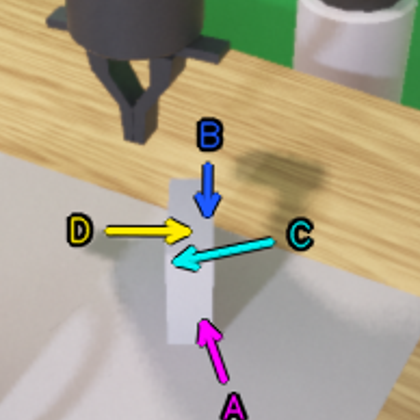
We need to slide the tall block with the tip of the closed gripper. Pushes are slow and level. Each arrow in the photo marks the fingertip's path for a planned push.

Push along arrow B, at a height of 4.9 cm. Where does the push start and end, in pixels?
From (207, 165) to (207, 213)

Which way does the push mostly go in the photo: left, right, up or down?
down

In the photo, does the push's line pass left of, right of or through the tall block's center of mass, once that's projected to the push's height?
Right of it

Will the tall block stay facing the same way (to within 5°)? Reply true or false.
false
